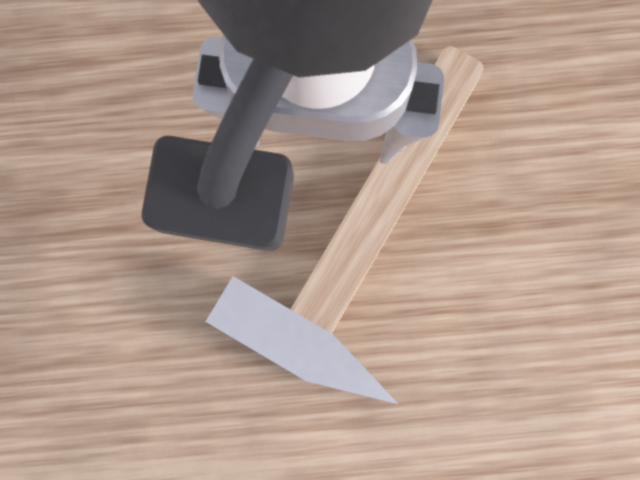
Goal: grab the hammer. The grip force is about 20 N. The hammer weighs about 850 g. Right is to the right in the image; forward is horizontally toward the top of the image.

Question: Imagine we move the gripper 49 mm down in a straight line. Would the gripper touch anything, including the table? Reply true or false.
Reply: false
